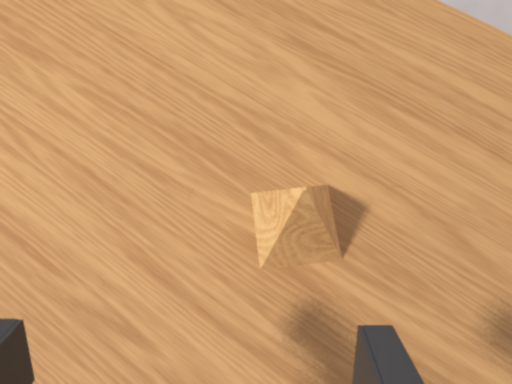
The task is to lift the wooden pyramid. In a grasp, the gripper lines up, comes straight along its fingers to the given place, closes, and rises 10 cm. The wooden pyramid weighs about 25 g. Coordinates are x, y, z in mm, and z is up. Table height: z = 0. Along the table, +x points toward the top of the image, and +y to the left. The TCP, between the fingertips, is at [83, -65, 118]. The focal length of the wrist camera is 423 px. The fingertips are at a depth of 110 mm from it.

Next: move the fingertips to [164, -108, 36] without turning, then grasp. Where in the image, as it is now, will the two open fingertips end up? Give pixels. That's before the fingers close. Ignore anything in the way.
[224, 184] and [391, 186]

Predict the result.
It's held firmly, and lifts cleanly.

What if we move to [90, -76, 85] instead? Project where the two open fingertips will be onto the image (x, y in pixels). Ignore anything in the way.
[113, 330] and [364, 334]

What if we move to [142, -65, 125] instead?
[57, 138] and [342, 141]
